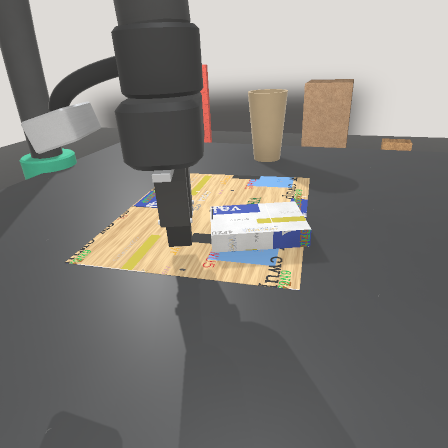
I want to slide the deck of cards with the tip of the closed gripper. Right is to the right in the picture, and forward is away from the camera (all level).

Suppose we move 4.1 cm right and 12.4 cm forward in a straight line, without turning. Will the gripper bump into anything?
Yes
